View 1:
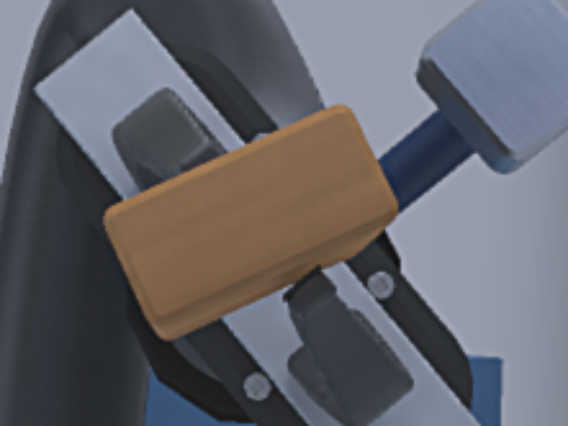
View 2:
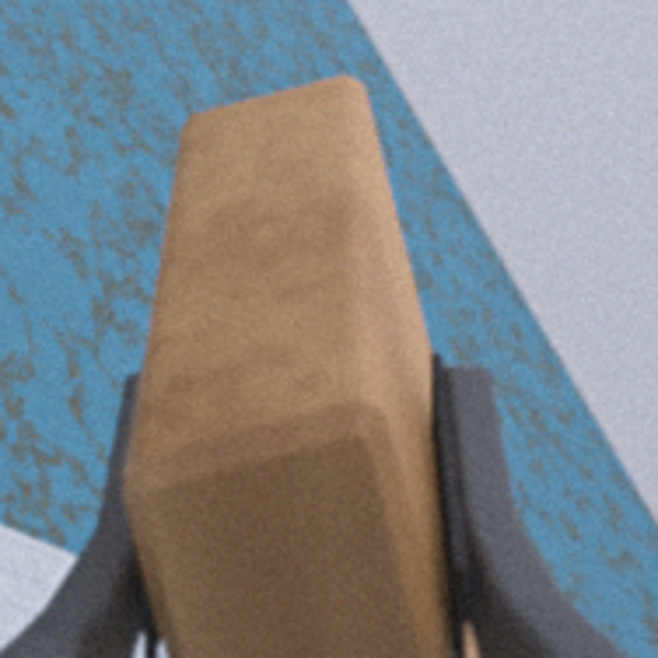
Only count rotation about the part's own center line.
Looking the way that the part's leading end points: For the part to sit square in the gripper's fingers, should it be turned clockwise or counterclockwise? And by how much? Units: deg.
clockwise, 15°
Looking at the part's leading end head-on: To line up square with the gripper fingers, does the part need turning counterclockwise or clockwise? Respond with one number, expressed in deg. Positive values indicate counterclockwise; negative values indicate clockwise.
+15
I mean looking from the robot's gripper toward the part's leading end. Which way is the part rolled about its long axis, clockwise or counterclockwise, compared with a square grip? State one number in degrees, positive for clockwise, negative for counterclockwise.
-15
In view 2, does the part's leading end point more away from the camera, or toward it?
away
